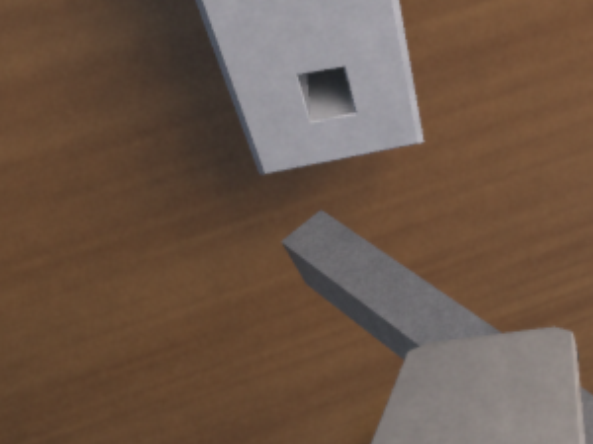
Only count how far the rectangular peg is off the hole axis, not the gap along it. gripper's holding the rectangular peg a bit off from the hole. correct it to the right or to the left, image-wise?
to the right
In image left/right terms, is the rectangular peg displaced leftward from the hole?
Yes
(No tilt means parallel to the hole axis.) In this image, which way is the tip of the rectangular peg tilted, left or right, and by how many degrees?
Left, 32 degrees
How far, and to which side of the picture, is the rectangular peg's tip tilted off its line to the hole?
32° to the left
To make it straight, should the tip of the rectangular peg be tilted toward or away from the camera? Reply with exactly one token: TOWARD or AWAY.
TOWARD
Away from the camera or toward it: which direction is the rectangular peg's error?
Toward the camera.
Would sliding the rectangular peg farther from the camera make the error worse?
No
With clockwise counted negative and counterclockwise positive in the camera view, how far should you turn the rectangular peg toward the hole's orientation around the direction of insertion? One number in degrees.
-7°
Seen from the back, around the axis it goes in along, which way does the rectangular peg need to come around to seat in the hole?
Clockwise
